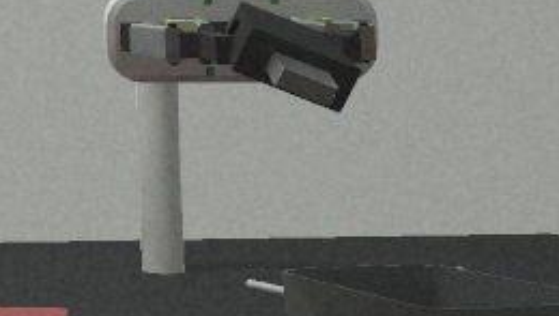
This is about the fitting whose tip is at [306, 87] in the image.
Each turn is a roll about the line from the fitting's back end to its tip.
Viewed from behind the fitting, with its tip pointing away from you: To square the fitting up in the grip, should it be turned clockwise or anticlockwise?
Clockwise
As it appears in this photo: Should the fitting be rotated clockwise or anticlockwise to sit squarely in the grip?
Anticlockwise
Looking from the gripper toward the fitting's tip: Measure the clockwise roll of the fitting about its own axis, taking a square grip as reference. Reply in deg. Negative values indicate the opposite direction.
-23
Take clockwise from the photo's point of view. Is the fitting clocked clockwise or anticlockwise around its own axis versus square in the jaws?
Clockwise
